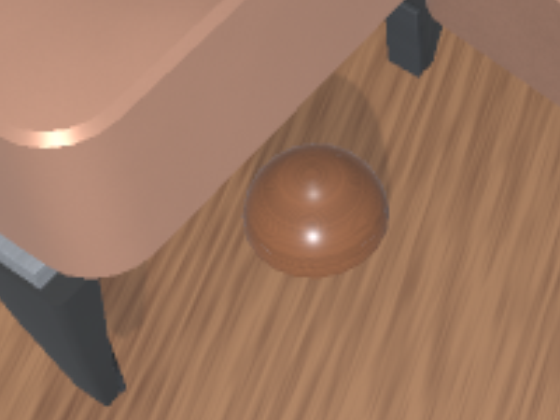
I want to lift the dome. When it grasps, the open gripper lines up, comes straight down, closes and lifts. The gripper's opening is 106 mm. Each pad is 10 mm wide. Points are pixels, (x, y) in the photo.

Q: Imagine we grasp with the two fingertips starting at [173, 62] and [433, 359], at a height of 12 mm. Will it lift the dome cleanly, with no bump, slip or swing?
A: No
